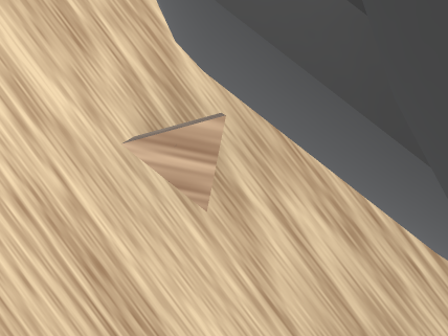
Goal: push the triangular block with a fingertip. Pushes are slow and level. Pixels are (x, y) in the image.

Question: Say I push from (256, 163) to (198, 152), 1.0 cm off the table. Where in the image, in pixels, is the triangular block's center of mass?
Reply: (185, 151)

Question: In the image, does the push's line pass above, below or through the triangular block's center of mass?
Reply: Through it

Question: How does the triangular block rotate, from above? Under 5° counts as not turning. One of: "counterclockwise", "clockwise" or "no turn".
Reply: no turn
